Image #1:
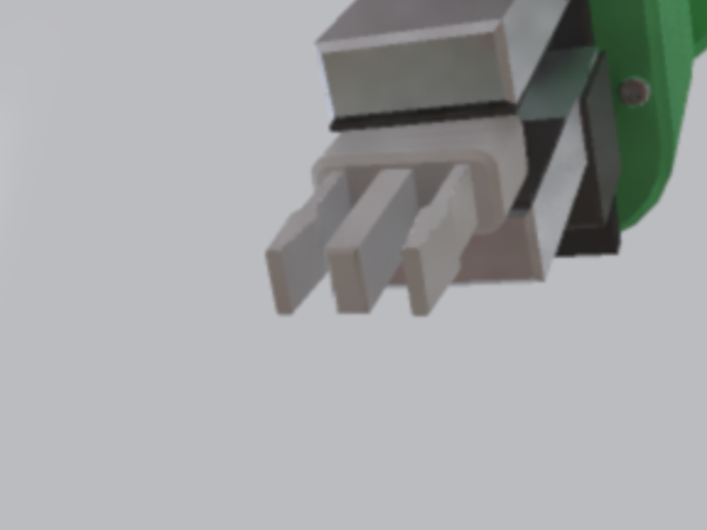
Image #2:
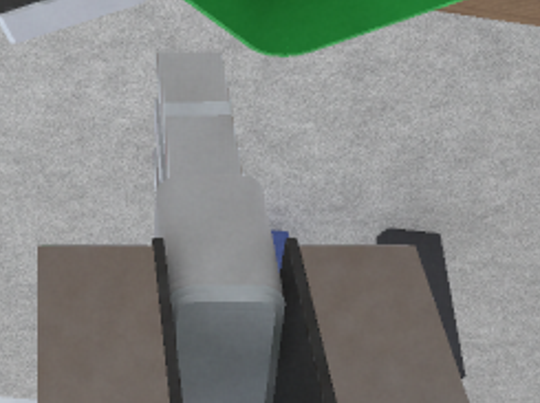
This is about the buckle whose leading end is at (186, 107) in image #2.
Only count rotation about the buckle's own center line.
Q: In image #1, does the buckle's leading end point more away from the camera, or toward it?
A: toward
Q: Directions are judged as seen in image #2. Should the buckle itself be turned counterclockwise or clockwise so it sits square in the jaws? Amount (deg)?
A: 2° clockwise
